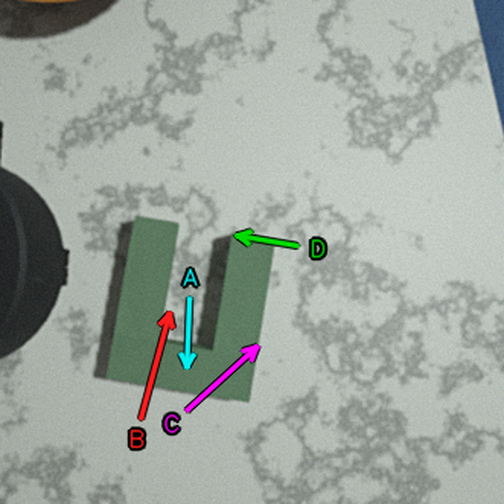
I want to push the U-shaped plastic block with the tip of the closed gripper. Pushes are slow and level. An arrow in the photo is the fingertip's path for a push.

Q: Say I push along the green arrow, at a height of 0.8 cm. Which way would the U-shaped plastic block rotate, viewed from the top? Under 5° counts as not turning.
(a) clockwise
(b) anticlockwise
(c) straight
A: b
